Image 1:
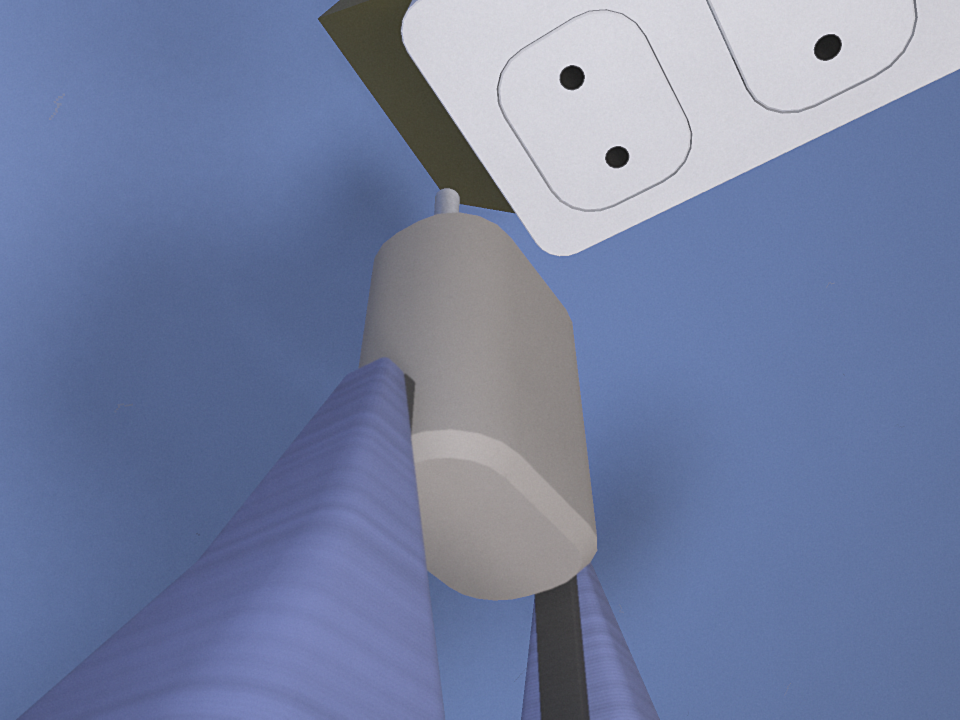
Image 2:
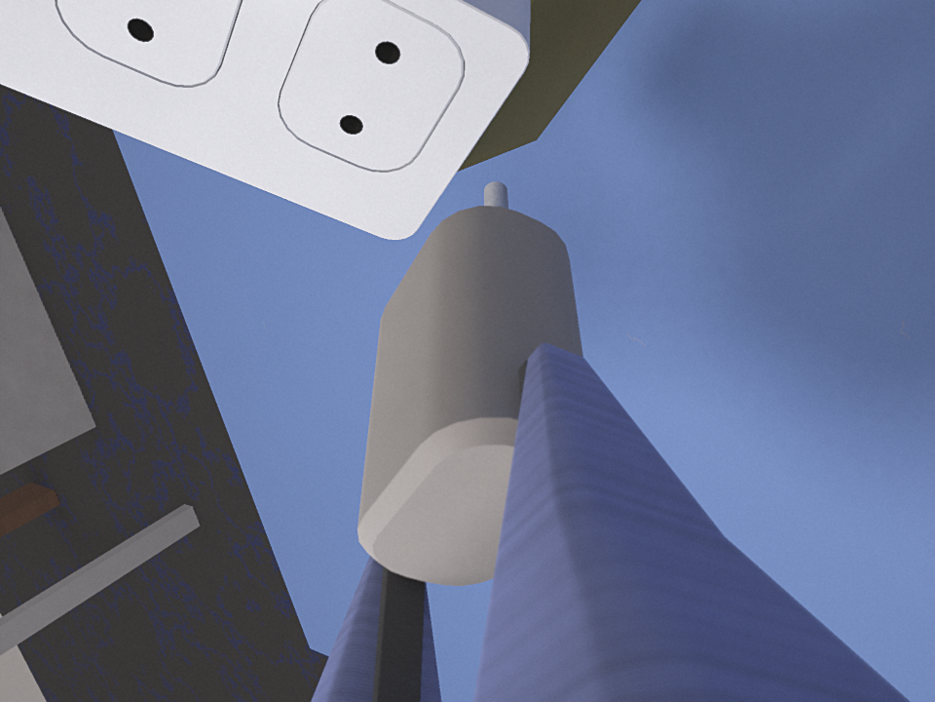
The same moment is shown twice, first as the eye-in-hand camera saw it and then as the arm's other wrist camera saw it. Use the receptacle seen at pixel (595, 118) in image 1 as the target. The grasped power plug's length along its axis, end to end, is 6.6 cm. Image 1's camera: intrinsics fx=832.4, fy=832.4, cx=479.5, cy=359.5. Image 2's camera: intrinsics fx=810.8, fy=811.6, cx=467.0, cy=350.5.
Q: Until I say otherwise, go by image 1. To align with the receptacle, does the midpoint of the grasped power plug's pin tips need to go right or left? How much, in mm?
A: right, 21.3 mm
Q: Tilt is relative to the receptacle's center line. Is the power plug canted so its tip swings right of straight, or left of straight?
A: Left
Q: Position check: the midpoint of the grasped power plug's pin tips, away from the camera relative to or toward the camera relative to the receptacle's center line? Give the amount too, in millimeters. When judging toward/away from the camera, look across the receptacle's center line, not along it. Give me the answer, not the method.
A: away, 13.1 mm
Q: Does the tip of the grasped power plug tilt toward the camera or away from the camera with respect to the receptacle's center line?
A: toward
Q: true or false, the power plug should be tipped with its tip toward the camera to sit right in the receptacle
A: false
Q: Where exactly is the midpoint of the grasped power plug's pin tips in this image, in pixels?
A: (476, 233)
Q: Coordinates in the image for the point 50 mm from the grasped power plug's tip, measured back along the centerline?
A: (475, 442)
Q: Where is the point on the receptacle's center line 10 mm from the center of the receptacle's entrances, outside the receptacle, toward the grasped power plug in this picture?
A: (596, 140)
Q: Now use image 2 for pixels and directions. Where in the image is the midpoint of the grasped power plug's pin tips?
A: (471, 227)
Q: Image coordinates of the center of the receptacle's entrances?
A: (368, 90)
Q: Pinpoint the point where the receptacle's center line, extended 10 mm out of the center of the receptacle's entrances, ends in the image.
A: (361, 121)
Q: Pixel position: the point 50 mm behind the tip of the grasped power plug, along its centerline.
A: (472, 431)
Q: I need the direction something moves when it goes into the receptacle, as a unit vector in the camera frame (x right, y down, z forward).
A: [0.06, -0.79, 0.61]
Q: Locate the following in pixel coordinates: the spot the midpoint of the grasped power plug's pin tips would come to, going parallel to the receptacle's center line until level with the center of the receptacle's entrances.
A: (477, 145)
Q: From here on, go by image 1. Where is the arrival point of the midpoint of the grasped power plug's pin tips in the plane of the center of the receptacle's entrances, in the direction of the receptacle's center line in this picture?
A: (486, 173)
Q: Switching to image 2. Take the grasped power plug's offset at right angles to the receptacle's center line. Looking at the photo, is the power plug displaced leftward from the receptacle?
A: No
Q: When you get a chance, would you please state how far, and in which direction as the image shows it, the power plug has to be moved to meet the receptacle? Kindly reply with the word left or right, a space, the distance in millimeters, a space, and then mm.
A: left 23.4 mm
